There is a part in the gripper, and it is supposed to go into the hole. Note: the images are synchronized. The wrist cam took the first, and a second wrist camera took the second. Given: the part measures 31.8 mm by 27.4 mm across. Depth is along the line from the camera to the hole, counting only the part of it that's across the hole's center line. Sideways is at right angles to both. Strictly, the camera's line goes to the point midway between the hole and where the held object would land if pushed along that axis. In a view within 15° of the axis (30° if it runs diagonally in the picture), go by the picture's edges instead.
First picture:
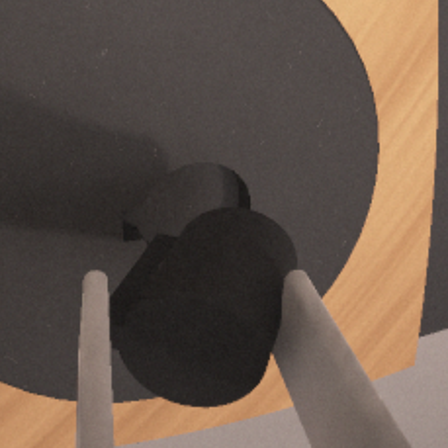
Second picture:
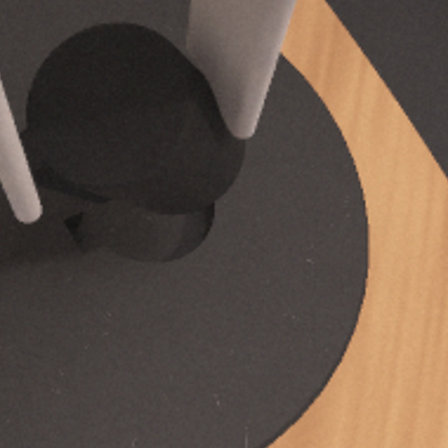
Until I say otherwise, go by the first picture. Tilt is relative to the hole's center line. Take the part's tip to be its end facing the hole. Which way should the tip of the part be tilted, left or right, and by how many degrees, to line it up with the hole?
Left, 28 degrees
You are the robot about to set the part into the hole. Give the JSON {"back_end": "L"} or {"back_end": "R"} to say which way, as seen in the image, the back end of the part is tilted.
{"back_end": "L"}
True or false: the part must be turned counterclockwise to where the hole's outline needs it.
True
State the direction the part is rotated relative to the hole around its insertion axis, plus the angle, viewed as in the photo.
clockwise, 6°
